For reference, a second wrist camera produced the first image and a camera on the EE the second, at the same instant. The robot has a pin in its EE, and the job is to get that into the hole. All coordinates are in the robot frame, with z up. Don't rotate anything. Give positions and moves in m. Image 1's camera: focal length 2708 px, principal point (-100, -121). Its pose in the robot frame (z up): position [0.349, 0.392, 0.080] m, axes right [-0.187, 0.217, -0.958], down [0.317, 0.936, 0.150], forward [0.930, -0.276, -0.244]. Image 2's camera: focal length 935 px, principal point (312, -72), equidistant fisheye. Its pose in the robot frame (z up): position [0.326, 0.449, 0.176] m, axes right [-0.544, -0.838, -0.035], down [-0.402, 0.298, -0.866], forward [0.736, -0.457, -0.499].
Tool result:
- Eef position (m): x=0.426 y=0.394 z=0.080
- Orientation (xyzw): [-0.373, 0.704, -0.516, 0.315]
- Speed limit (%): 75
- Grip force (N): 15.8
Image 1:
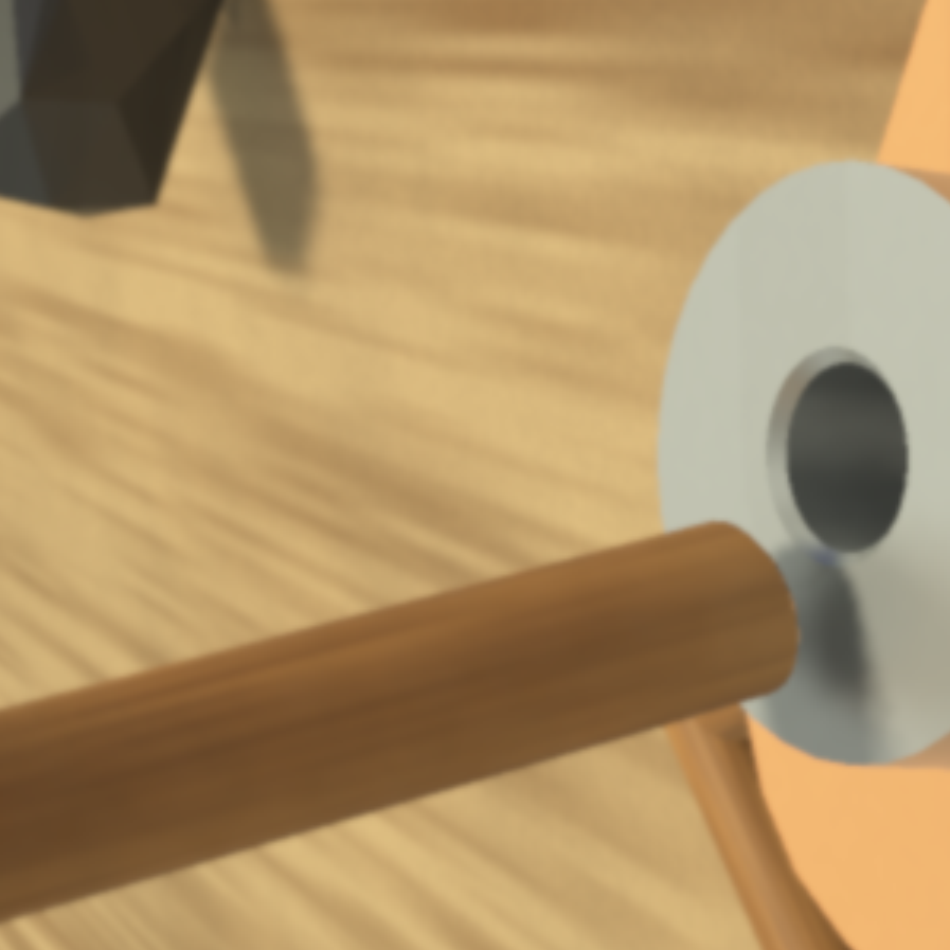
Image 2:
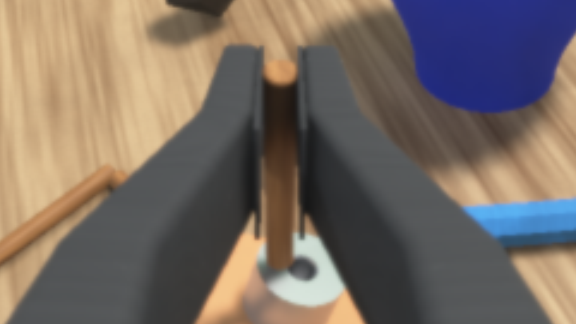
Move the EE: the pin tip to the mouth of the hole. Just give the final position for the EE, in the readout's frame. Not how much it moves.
x=0.424 y=0.390 z=0.077
